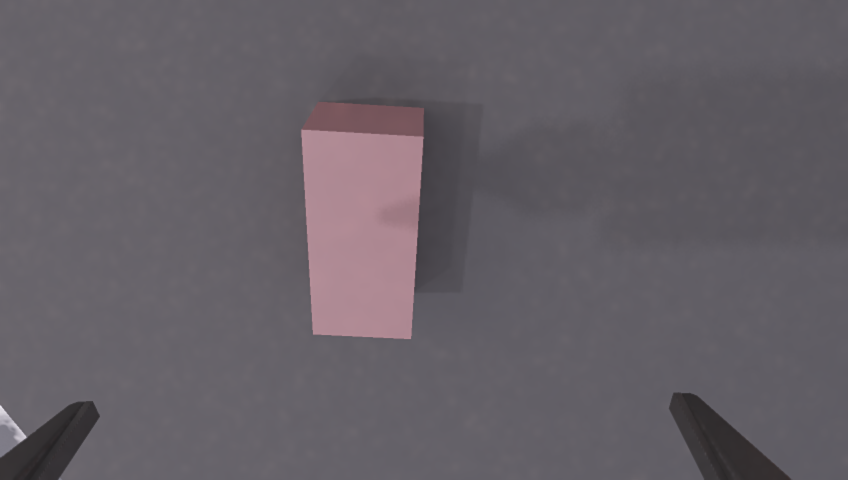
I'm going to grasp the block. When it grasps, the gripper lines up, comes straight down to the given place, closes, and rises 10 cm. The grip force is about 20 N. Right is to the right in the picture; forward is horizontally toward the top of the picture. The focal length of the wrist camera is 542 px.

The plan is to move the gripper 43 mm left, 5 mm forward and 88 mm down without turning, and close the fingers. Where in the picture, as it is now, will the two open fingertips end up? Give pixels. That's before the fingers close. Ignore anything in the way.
(104, 185) and (431, 178)

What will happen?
It's held firmly, and lifts cleanly.

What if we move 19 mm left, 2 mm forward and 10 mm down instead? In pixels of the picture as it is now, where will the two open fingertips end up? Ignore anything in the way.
(22, 362) and (555, 353)

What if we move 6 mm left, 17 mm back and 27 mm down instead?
(153, 373) and (586, 366)

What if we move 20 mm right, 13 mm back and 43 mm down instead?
(272, 316) and (672, 309)

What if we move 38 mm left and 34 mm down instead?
(13, 297) and (452, 289)
